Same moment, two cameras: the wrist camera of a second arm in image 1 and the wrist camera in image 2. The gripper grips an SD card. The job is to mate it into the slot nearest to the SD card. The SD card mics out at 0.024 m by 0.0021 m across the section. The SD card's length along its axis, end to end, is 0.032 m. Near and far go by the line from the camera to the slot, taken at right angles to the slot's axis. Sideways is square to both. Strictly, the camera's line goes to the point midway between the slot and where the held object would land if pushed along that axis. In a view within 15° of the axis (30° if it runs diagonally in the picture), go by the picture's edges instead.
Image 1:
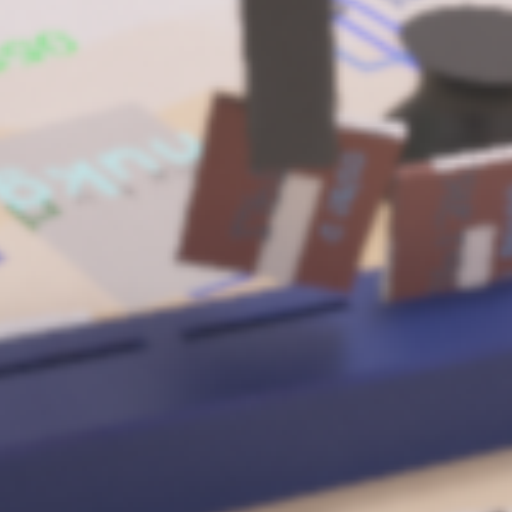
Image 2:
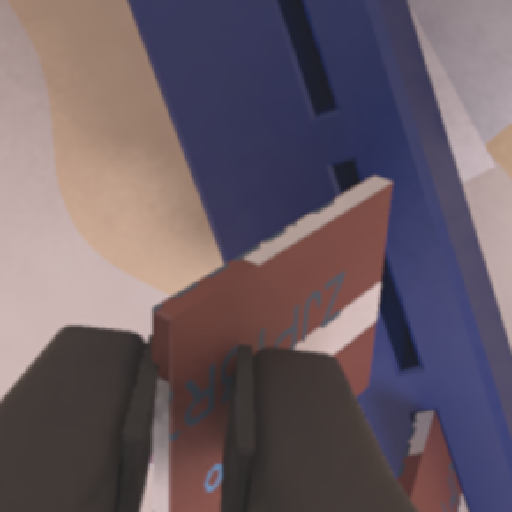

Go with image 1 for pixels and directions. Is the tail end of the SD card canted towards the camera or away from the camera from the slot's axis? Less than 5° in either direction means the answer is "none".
towards
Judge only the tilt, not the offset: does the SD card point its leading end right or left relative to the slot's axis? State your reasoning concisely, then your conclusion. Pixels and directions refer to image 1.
Leading end at (263, 273)
20 mm back along its center line: (291, 176)
If it were straight, that would be at (270, 139)
The difference has a component of 22.2 px right
At about 7.87 px/mm, that's 22.2 / 7.87 = 2.8 mm
Its tail end leans asin(2.8 / 20) = 8° that way, so its leading end points left
Answer: left
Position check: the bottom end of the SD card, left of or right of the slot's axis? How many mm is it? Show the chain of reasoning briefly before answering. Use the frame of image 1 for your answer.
Leading end at (263, 273), slot at (266, 318)
Gap along the axis ≈ 6.7 mm
Pushed straight in, it lands at (260, 315)
Its miss has a component of 5.8 px left
Scale that way ≈ 7.4 px/mm
Offset = 5.8 / 7.4 = 0.8 mm
Answer: 0.8 mm left
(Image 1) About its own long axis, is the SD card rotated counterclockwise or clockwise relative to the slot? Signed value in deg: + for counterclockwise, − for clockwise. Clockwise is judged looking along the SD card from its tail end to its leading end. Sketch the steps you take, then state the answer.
Across its leading end, its midline runs from (174, 257) to (350, 289)
Matched to the slot, that would run from (179, 290) to (344, 256)
So it's rolled about 27° clockwise
Answer: -27
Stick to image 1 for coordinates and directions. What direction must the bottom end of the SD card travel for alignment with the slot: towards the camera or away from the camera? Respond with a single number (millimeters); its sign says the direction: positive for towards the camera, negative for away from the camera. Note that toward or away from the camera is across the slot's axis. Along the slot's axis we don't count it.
0.6
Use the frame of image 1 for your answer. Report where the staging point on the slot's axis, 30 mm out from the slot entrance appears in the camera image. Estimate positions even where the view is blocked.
(278, 118)
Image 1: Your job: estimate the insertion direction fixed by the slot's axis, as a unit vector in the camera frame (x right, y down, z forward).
[-0.06, 0.81, 0.59]
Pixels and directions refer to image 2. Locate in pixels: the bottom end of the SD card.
(372, 285)
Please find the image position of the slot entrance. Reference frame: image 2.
(376, 269)
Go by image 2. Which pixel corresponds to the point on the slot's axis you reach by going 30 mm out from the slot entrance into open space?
(312, 393)
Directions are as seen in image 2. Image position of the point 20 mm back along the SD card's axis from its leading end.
(252, 374)
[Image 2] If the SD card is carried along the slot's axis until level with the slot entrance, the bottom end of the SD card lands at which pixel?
(383, 263)
